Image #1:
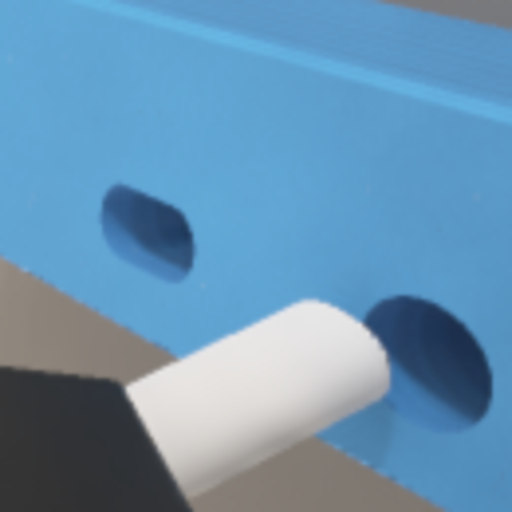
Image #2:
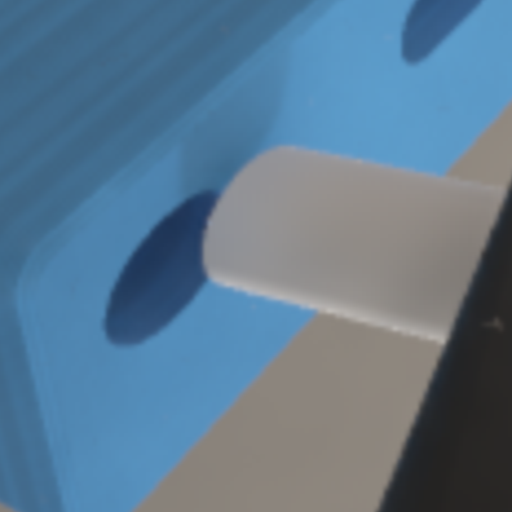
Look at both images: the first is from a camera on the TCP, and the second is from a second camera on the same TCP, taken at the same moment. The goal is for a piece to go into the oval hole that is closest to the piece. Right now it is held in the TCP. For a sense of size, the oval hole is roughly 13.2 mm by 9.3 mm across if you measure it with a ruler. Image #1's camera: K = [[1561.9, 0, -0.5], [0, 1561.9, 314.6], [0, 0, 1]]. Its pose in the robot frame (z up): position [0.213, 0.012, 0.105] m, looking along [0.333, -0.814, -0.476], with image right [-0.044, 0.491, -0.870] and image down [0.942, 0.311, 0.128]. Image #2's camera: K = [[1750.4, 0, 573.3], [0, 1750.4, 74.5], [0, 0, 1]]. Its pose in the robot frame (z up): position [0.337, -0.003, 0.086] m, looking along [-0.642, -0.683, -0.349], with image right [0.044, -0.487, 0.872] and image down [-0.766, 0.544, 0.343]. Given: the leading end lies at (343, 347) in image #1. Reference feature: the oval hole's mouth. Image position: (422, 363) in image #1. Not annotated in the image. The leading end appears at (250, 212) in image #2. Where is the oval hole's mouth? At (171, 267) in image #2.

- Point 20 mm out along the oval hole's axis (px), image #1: (193, 408)
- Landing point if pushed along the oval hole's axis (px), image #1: (361, 344)
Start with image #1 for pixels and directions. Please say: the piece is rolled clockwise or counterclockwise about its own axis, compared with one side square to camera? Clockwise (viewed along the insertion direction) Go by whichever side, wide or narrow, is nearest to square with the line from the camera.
Clockwise
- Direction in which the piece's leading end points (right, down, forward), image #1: [0.85, -0.38, 0.38]
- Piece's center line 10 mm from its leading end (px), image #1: (235, 402)
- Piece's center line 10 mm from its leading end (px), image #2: (366, 239)
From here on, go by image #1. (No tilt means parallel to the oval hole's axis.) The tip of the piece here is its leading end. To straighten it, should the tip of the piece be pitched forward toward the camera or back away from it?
The tip should be pitched back away from the camera.
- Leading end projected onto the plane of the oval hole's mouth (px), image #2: (229, 203)
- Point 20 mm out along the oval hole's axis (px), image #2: (426, 390)
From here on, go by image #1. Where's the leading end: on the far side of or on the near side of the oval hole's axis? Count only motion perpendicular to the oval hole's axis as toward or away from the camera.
Far side
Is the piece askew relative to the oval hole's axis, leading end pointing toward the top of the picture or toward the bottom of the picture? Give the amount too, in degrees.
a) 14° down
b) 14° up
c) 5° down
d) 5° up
b
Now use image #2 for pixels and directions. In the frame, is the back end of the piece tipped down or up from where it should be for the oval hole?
up
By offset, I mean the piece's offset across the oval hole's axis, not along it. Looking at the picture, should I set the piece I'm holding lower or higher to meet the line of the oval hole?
lower
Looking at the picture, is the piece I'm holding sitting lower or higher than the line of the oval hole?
higher
